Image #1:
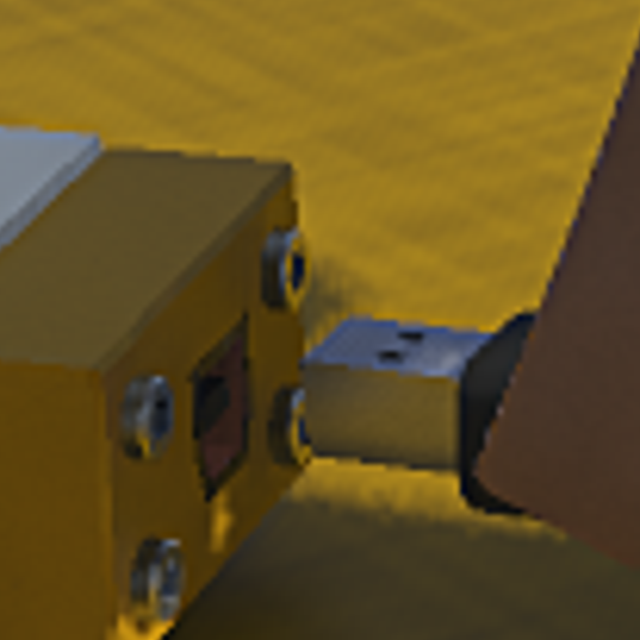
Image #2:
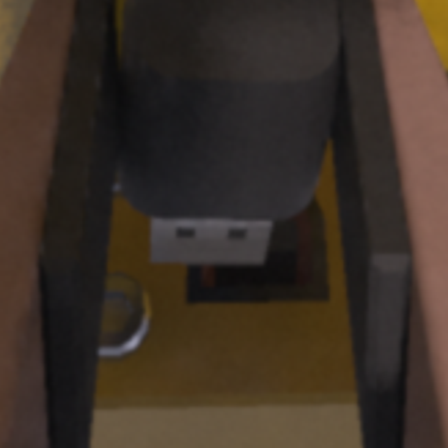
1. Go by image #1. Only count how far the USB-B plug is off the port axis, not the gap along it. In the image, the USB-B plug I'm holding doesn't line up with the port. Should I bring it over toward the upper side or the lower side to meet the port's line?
lower

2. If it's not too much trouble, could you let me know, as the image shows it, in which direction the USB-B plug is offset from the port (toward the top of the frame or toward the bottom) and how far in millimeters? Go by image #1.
Toward the top of the frame, 2 mm

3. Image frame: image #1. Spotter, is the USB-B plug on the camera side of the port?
No

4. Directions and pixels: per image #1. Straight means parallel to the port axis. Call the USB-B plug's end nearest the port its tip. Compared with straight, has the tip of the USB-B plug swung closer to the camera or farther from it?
farther

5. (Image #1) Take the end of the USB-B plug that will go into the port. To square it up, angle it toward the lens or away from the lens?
Toward the lens

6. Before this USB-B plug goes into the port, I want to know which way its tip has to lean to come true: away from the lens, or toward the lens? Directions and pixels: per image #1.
Toward the lens
